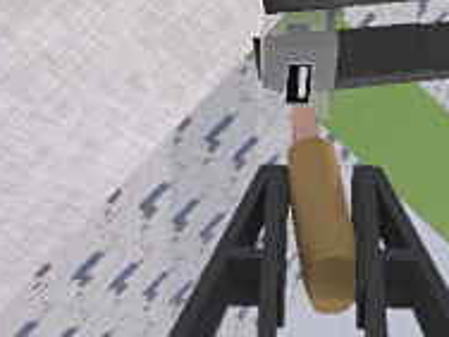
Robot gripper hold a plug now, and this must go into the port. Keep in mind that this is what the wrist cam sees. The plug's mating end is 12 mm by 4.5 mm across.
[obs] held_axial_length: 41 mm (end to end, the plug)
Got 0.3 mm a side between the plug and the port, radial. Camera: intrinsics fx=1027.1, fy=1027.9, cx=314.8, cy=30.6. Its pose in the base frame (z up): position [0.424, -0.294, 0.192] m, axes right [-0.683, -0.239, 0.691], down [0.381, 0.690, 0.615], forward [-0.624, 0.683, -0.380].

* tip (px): (302,129)
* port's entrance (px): (298,84)
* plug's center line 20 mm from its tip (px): (316,199)
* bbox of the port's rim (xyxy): [285, 64, 312, 104]
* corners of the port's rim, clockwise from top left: (288,64), (312,64), (309,104), (285,103)
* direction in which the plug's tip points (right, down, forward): [-0.13, -0.55, 0.82]
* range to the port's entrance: 21.8 cm
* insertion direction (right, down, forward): [-0.05, -0.71, 0.70]
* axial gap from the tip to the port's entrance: 15.7 mm
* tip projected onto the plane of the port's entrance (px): (299,71)
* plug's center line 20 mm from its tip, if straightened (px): (306,213)
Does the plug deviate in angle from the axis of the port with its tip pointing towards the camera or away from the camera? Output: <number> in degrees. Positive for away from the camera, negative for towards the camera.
11
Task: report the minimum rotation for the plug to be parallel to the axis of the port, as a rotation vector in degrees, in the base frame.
[-9, 2, 8]
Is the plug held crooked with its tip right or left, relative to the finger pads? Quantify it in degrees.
8° left
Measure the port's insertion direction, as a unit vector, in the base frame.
[-0.68, 0.00, -0.74]
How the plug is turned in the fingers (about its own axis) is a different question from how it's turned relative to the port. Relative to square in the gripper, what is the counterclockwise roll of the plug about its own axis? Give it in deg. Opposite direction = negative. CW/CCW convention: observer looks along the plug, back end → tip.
1
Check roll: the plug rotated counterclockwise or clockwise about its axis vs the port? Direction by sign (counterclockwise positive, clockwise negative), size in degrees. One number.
3
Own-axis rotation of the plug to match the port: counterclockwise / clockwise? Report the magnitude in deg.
3° clockwise
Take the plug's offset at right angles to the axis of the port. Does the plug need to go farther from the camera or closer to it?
Farther from the camera, by 4.2 mm.
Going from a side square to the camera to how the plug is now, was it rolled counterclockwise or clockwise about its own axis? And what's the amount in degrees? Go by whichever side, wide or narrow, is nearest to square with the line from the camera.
8° clockwise
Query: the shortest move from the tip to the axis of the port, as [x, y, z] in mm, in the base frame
[-0.5, 4.1, 0.5]
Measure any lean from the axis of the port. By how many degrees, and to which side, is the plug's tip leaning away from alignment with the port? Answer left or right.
5 degrees, left
